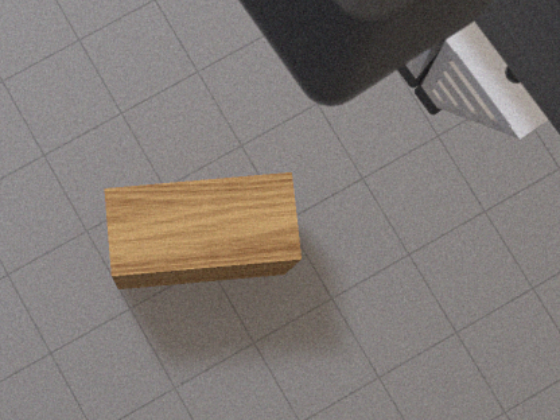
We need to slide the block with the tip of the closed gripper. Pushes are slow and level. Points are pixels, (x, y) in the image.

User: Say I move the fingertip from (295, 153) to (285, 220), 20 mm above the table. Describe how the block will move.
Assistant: It slides, and turns clockwise by about 25° (seen from above).
